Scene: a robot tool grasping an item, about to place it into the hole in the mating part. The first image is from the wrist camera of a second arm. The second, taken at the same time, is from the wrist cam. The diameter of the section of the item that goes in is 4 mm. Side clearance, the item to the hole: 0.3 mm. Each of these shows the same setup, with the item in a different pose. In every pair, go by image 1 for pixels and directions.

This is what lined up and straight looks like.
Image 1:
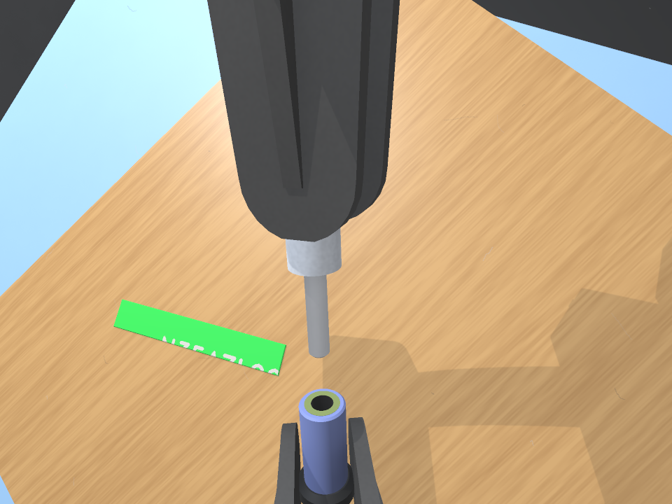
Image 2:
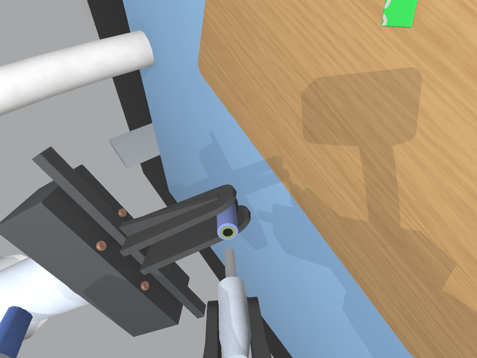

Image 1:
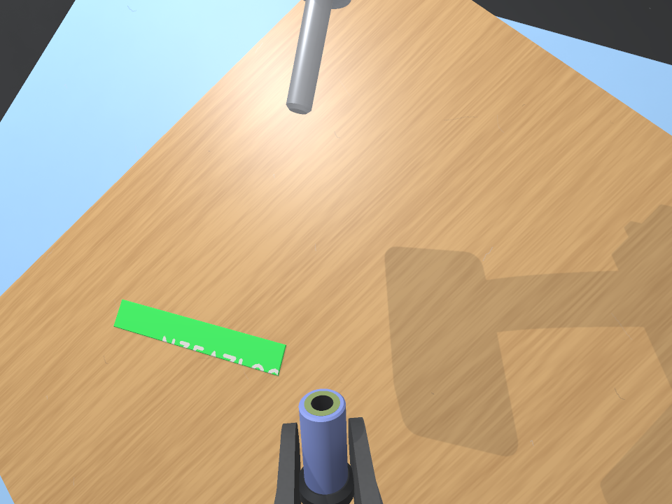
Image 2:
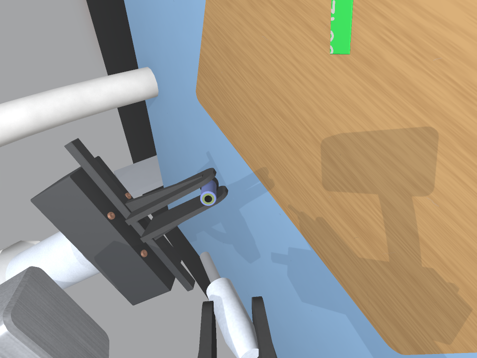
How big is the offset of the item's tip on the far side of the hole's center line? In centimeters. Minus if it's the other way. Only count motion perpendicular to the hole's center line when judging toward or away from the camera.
0.06
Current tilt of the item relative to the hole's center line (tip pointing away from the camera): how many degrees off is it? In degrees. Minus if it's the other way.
-14
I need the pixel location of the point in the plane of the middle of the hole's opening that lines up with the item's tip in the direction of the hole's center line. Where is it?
[315, 401]
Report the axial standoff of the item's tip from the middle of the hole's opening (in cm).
5.50

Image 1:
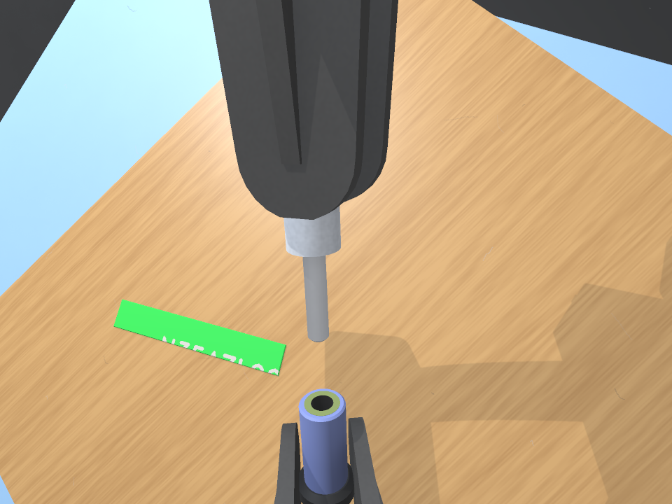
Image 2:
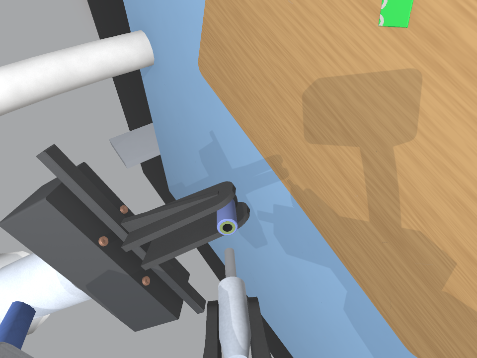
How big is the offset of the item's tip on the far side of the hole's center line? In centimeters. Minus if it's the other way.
0.01
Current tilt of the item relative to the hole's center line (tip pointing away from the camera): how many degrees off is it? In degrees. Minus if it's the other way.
0
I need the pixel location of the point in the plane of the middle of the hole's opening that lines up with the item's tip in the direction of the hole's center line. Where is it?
[322, 402]
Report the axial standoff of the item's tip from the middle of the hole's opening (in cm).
1.49

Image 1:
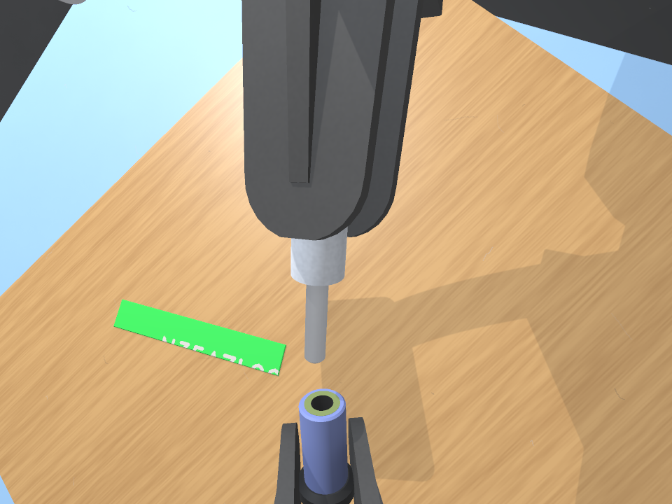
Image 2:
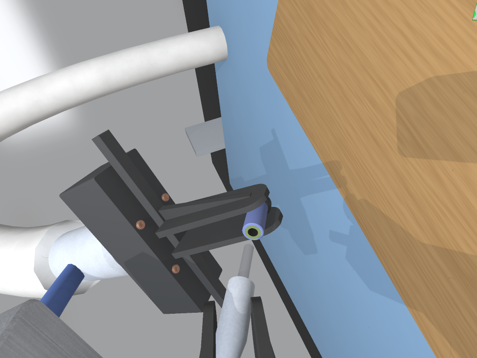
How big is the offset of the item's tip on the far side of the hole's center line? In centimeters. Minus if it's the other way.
0.05
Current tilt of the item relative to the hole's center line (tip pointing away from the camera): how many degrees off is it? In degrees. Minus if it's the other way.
2
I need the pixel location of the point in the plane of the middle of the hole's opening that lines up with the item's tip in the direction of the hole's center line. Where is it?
[317, 401]
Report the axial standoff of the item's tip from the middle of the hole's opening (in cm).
1.01
